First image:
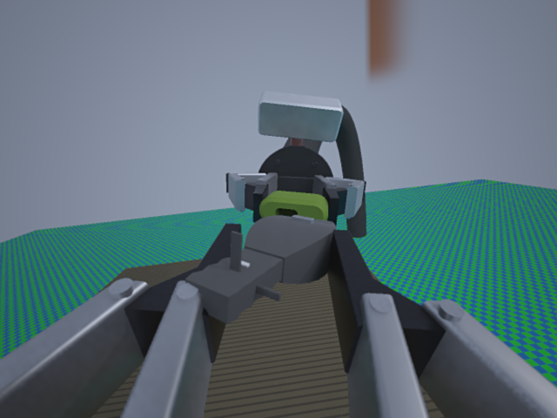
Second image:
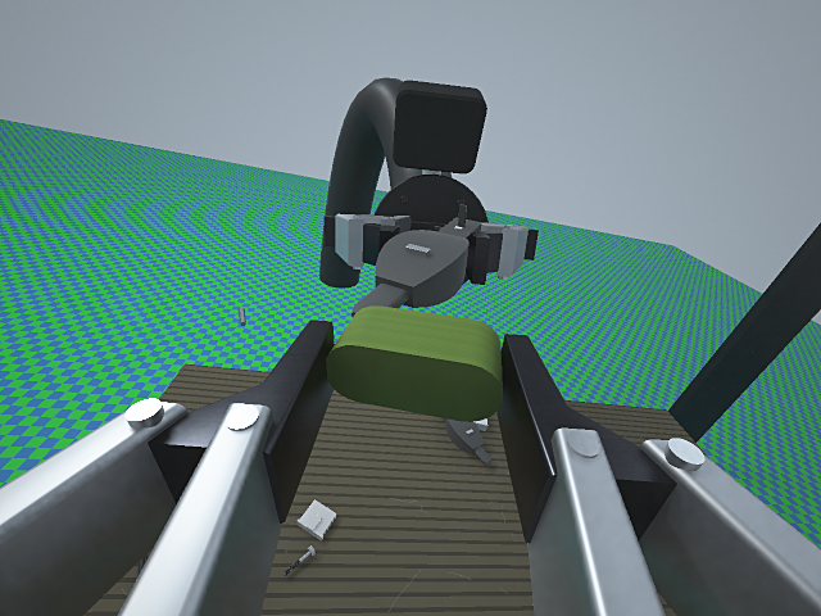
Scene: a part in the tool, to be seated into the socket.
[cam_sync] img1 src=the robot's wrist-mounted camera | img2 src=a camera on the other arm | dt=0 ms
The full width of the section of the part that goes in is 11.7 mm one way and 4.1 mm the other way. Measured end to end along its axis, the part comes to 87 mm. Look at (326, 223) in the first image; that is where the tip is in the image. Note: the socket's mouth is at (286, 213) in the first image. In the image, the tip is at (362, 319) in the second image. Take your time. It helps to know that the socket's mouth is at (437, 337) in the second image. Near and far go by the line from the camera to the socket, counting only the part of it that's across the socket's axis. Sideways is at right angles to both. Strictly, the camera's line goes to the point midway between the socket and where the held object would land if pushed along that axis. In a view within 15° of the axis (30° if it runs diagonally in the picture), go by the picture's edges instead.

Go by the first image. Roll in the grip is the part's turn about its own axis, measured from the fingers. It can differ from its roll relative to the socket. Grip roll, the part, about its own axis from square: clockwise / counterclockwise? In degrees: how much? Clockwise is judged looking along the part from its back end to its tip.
2 degrees clockwise

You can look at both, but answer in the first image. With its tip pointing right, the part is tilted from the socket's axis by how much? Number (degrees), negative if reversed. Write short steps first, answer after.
Tip at (326, 223)
50 mm back along its center line: (283, 250)
If it were straight, that would be at (324, 271)
The difference has a component of 44.9 px left
At about 2.92 px/mm, that's 44.9 / 2.92 = 15.4 mm
Its back end leans asin(15.4 / 50) = 18° that way, so its tip points right
Final answer: 18

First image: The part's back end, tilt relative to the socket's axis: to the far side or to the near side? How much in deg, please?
1 degree to the near side
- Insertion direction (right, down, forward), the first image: [0.19, -0.25, 0.95]
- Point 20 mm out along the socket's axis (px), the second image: (445, 302)
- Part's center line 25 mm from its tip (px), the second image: (404, 282)
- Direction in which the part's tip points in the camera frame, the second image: [-0.48, 0.48, -0.74]
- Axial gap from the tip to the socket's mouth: 5.4 mm
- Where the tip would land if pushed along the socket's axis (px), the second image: (356, 328)
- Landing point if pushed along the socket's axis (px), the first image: (326, 220)

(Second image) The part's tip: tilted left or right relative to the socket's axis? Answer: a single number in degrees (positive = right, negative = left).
-15

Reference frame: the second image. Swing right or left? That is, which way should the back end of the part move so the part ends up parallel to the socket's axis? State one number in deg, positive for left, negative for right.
15
